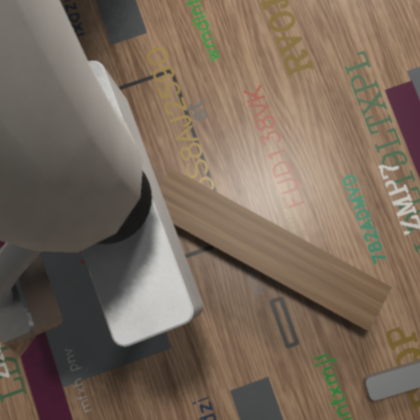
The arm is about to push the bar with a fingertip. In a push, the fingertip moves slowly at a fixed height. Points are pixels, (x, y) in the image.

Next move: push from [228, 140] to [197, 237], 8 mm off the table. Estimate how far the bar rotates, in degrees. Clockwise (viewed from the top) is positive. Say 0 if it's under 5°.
-22
